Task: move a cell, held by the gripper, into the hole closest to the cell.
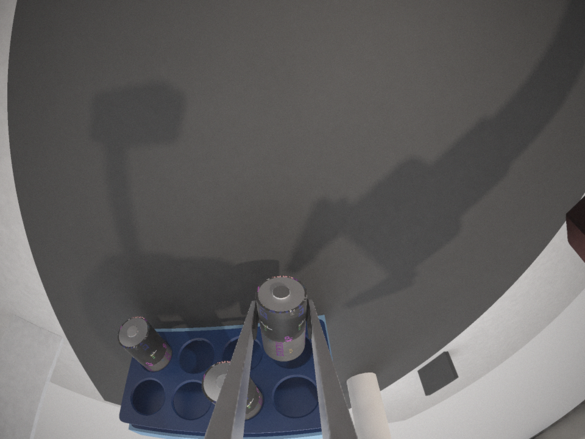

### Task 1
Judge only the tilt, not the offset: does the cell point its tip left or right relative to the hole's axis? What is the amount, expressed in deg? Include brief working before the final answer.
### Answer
Tip at (284, 343)
50 mm back along its center line: (281, 304)
If it were straight, that would be at (273, 309)
The difference has a component of 9.4 px right
At about 1.51 px/mm, that's 9.4 / 1.51 = 6.2 mm
Its rear end leans asin(6.2 / 50) = 7° that way, so its tip points left
Answer: Left, 7 degrees
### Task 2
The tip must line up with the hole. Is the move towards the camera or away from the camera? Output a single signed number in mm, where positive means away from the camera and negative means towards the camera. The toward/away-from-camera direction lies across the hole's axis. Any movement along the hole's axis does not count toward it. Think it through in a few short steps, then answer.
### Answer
Tip at (284, 343), hole at (291, 349)
Gap along the axis ≈ 16.3 mm
Pushed straight in, it lands at (286, 352)
Its miss has a component of 2.1 px towards the camera
Scale that way ≈ 1.03 px/mm
Offset = 2.1 / 1.03 = 2.0 mm
Answer: 2.0
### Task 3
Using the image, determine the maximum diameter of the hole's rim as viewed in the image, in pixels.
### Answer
41 px
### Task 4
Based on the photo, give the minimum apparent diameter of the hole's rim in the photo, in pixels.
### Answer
35 px
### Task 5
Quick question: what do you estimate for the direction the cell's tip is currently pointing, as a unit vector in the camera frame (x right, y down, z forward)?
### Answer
[0.01, 0.85, 0.53]
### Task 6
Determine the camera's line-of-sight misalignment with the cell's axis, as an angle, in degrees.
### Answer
32 degrees
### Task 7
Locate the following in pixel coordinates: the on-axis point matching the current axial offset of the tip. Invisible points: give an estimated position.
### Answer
(289, 340)
